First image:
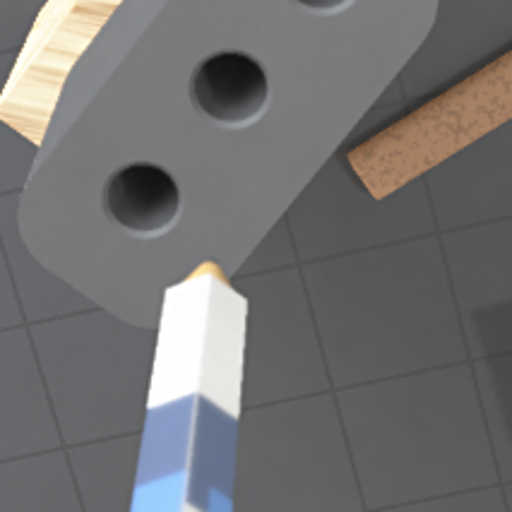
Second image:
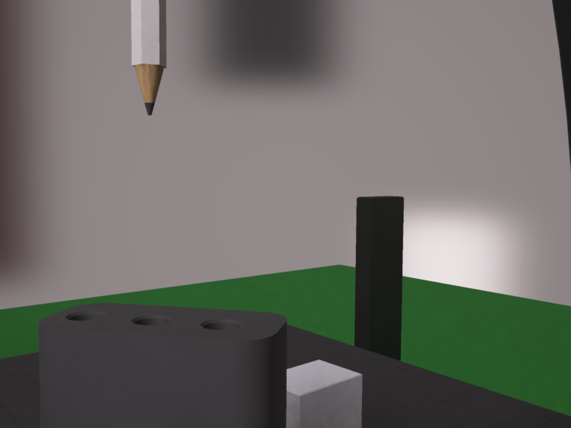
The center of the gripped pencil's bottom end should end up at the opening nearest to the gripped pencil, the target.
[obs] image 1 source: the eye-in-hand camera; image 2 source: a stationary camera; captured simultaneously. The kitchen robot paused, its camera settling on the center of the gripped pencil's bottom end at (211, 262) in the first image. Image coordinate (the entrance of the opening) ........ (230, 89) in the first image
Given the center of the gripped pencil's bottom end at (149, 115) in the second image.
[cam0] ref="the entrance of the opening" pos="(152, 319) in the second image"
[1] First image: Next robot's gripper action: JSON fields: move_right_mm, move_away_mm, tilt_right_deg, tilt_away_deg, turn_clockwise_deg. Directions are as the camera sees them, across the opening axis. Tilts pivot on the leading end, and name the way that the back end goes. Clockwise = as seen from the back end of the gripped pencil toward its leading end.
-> {"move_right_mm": 0.0, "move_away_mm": 0.1, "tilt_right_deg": 0, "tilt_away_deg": 0, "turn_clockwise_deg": 0}
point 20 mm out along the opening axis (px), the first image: (225, 132)
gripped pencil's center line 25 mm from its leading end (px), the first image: (200, 353)
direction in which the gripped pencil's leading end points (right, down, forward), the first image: [0.05, -0.25, 0.97]
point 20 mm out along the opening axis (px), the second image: (151, 260)
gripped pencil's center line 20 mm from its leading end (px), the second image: (149, 52)
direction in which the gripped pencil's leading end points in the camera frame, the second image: [-0.01, 1.00, 0.07]
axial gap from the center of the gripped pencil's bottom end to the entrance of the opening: 67.4 mm
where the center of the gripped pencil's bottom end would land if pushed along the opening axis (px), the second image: (151, 319)
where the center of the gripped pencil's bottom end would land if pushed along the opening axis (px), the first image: (230, 88)
